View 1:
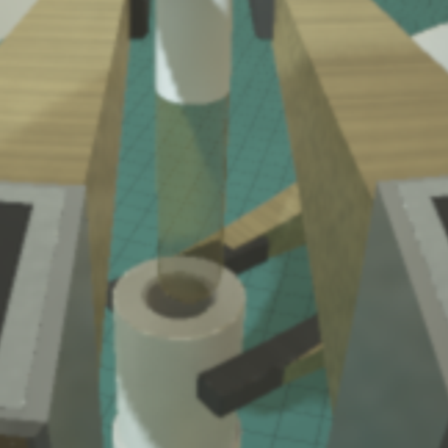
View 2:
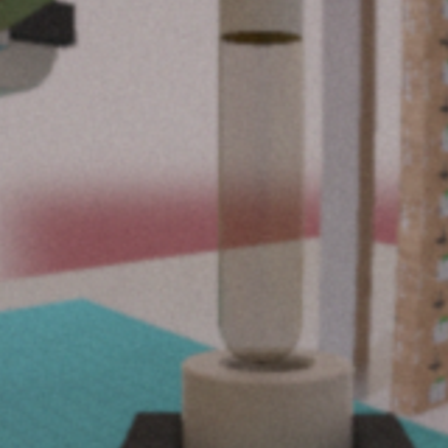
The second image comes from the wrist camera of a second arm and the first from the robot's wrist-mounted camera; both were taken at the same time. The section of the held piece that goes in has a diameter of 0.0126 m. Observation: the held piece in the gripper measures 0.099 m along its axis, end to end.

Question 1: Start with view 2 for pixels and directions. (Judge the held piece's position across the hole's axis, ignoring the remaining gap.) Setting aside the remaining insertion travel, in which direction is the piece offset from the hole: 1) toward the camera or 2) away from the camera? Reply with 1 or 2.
1

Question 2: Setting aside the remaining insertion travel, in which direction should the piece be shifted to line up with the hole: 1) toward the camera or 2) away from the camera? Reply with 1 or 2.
2

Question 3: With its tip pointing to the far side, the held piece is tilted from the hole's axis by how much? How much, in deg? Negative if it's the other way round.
0

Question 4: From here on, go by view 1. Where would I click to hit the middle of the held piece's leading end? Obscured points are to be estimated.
(189, 294)

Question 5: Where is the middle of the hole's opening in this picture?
(179, 294)

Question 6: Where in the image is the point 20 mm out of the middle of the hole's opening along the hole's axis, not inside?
(180, 218)

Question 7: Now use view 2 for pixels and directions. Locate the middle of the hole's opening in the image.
(267, 362)

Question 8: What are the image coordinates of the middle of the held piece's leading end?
(260, 363)

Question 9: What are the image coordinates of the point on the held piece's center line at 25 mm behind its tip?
(261, 197)

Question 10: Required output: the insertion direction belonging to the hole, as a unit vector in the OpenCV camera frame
[0.00, 0.99, 0.14]

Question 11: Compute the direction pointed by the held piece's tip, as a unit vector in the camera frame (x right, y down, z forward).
[0.00, 0.99, 0.14]

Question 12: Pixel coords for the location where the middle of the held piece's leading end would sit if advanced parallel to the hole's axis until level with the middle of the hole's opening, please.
(260, 364)

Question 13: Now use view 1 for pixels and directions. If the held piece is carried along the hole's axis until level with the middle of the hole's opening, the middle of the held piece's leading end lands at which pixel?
(189, 294)
